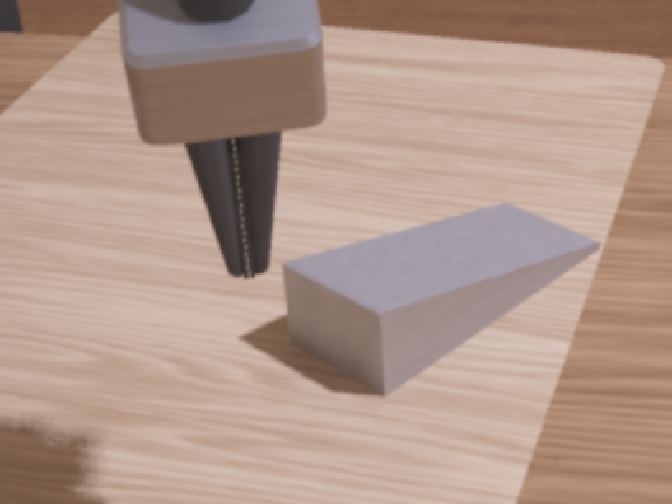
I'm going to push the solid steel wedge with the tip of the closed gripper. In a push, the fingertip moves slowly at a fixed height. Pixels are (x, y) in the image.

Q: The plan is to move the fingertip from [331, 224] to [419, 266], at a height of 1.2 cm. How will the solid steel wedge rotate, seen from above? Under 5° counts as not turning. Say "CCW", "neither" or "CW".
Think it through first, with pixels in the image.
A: In the image, it goes mostly right.
The center of mass is at [420, 287].
The push's line passes above the center of mass.
Pushing right, above the center of mass, turns it clockwise.
Answer: CW
